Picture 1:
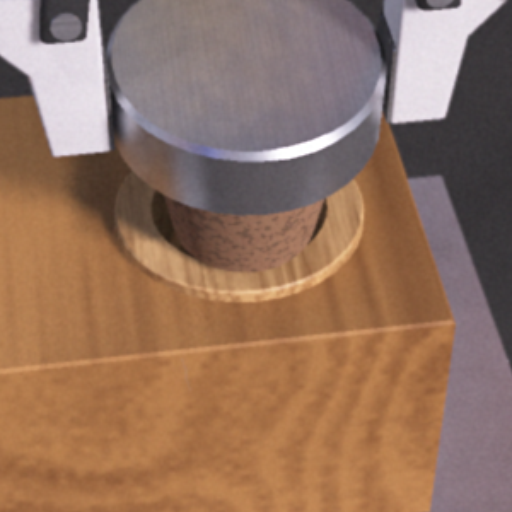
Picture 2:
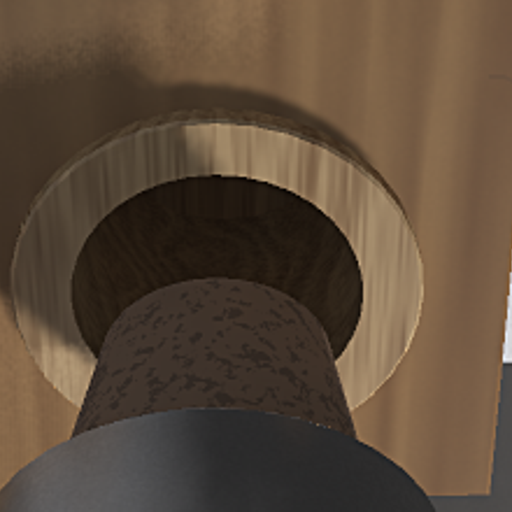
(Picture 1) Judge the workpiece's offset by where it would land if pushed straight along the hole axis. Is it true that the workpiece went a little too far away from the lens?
No
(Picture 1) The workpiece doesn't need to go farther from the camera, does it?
Yes, it does.
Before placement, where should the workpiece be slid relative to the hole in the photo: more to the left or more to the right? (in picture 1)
It should be slid more to the left.
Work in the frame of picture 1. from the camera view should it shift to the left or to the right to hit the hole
to the left
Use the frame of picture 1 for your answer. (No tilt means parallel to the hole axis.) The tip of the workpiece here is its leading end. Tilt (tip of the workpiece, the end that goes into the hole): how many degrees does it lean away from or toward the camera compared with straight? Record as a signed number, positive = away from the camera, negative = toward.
6.6°
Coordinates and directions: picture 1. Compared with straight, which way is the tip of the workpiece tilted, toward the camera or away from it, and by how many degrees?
Away from the camera, 6.6°
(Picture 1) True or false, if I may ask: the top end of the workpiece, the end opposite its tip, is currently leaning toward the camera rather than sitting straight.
True
